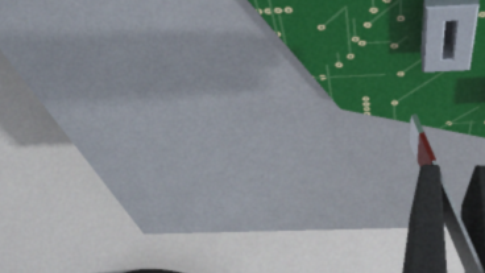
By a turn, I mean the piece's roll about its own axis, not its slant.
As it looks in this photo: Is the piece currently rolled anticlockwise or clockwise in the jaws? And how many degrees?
Anticlockwise, 4°
